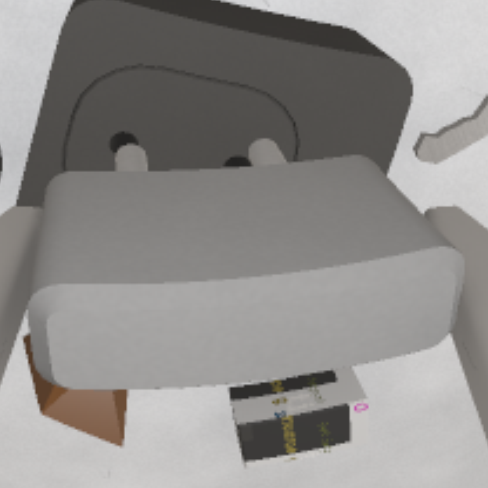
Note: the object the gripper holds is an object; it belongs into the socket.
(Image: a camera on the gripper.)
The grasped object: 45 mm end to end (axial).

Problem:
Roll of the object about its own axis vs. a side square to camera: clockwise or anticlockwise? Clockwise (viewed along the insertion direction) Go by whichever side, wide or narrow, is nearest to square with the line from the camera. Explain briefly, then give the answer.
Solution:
Across its leading end, its midline runs from (116, 156) to (276, 148)
Square to the camera, that would run from (119, 172) to (274, 132)
So it's rolled about 14° clockwise
So: Clockwise

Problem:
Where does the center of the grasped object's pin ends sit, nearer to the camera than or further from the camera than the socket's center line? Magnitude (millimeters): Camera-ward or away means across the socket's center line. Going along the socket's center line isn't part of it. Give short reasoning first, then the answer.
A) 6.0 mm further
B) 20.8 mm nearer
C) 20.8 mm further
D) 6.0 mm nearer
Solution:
Leading end at (197, 154), socket at (181, 157)
Gap along the axis ≈ 12.7 mm
Pushed straight in, it lands at (190, 123)
Its miss has a component of 32.3 px nearer to the camera
Scale that way ≈ 5.35 px/mm
Offset = 32.3 / 5.35 = 6.0 mm
So: D

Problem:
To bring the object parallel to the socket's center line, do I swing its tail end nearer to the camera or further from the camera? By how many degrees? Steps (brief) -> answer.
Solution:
Leading end at (197, 154)
30 mm back along its center line: (232, 262)
If it were straight, that would be at (222, 261)
The difference has a component of 3.8 px further from the camera
At about 7.15 px/mm, that's 3.8 / 7.15 = 0.5 mm
Its tail end leans asin(0.5 / 30) = 1° that way, so its leading end points nearer to the camera
So: Nearer, 1°

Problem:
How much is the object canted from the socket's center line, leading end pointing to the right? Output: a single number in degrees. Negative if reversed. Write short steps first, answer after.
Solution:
Leading end at (197, 154)
30 mm back along its center line: (232, 262)
If it were straight, that would be at (222, 261)
The difference has a component of 10.1 px to the right
At about 9.55 px/mm, that's 10.1 / 9.55 = 1.1 mm
Its tail end leans asin(1.1 / 30) = 2° that way, so its leading end points to the left
So: -2

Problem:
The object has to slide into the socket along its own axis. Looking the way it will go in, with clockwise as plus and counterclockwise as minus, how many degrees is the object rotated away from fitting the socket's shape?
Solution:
-15°

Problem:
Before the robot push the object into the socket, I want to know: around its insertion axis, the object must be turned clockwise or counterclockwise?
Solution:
Clockwise

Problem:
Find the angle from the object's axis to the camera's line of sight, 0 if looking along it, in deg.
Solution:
26°

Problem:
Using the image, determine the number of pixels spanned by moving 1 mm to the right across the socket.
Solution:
6.2
